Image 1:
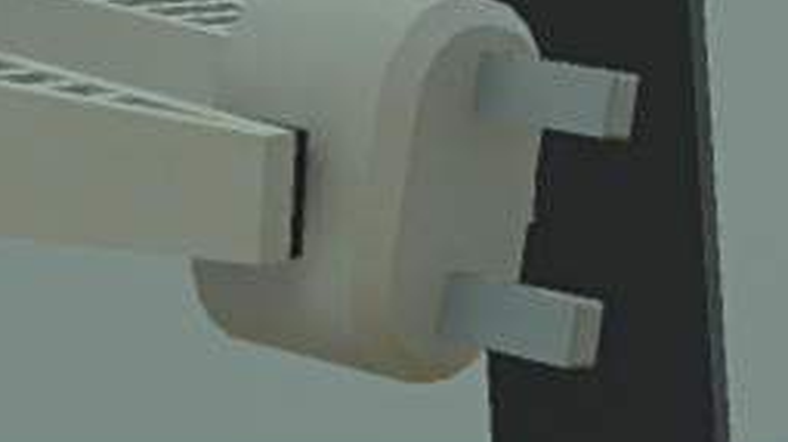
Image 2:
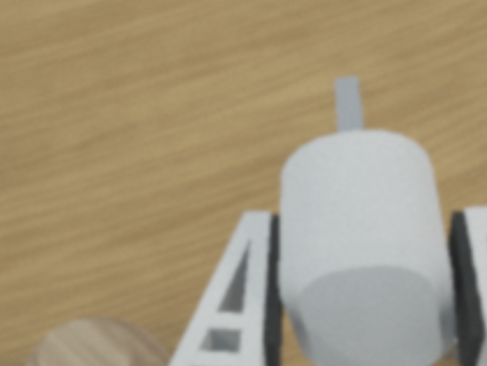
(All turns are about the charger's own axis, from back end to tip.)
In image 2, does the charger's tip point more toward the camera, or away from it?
away

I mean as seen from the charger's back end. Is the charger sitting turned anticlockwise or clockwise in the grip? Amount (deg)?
9° anticlockwise
